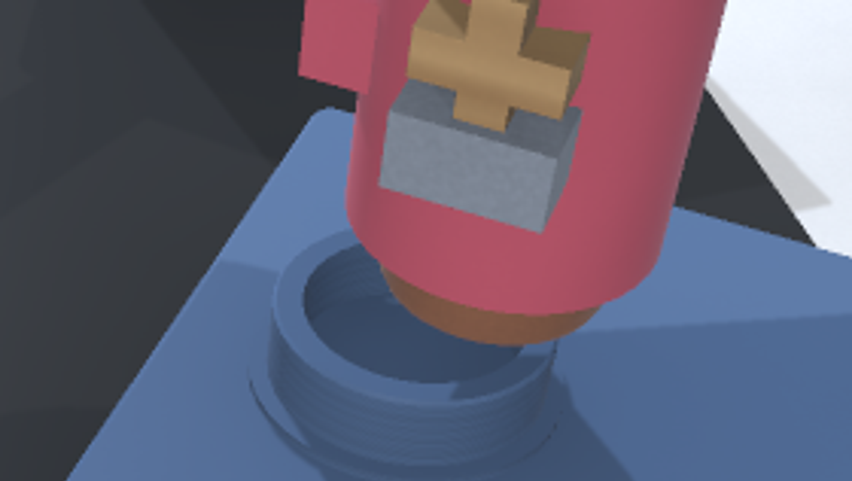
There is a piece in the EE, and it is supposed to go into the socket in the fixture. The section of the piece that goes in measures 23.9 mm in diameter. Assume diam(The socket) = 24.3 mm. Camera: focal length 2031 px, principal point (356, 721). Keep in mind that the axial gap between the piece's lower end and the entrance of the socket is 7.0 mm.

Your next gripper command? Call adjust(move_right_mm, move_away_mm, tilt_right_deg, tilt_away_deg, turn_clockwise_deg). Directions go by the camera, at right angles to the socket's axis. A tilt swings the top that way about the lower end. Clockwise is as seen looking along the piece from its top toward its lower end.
adjust(-7.1, 1.6, 0, 0, 0)
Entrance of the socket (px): (417, 308)
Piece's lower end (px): (492, 274)
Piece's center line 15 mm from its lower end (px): (517, 147)
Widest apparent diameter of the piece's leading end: 221 px
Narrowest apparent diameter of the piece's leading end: 132 px
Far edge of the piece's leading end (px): (502, 211)
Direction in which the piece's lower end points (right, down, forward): [-0.11, 0.65, 0.75]
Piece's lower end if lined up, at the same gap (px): (426, 253)
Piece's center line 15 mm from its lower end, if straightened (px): (517, 147)
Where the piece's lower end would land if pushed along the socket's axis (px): (482, 329)
